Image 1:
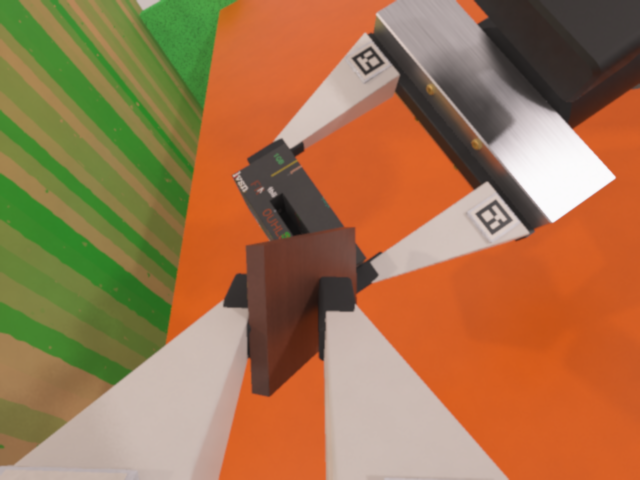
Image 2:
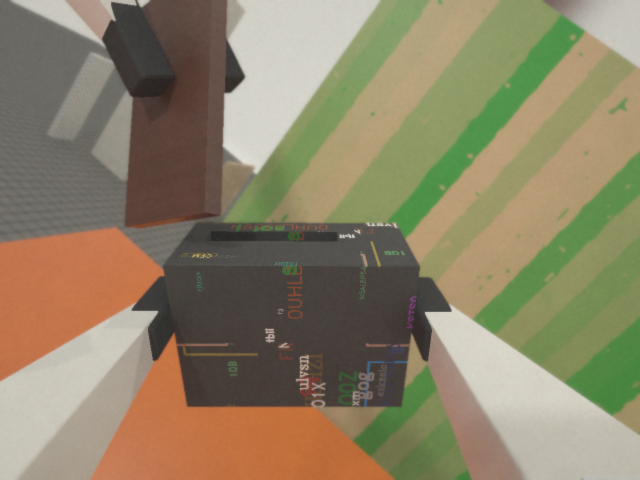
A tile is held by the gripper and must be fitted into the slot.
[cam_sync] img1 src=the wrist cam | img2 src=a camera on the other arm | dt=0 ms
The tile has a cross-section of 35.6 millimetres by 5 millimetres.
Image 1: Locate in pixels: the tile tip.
(350, 271)
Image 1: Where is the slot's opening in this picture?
(299, 231)
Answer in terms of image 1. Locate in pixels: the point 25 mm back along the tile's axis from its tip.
(326, 284)
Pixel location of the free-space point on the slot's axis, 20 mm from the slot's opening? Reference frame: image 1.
(298, 218)
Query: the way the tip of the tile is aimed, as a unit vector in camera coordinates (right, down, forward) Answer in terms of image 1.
[0.40, -0.08, 0.91]
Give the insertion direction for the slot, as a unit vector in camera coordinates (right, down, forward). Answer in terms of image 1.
[-0.02, 0.24, 0.97]
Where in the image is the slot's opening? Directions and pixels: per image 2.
(272, 236)
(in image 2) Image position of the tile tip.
(168, 221)
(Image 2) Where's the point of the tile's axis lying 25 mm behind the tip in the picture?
(173, 131)
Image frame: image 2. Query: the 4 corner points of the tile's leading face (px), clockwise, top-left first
(124, 226), (204, 212), (221, 215), (140, 228)
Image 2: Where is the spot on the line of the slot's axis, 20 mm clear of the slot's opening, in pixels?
(270, 167)
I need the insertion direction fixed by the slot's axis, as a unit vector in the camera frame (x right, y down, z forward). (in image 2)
[-0.01, 0.92, 0.39]
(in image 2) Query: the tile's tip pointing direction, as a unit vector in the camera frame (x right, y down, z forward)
[0.01, 0.99, -0.13]
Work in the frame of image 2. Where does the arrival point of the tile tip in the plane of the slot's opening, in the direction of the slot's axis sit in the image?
(172, 246)
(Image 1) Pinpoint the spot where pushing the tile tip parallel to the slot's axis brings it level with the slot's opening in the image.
(348, 273)
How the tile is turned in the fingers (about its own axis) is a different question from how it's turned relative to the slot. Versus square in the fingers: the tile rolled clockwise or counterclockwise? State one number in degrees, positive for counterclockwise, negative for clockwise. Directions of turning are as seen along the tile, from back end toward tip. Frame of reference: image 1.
+4
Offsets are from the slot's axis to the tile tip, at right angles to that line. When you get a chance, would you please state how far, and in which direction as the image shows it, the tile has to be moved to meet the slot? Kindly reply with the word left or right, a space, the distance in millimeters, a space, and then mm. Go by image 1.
left 20.6 mm
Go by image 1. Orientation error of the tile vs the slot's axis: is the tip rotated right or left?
Right
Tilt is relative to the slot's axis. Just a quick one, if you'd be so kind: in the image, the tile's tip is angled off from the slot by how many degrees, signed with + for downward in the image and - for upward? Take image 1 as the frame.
-17°
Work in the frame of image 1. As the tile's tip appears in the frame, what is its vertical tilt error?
Tip tilted up
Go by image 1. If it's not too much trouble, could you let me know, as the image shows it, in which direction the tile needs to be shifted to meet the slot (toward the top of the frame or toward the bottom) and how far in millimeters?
Toward the top of the frame, 18.1 mm
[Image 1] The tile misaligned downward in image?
Yes
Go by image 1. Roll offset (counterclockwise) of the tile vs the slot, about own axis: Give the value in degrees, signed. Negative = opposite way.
-36
